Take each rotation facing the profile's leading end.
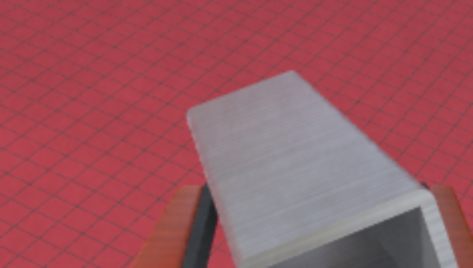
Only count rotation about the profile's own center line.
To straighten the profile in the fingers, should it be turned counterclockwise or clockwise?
counterclockwise

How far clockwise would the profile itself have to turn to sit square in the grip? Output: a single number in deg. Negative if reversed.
-19
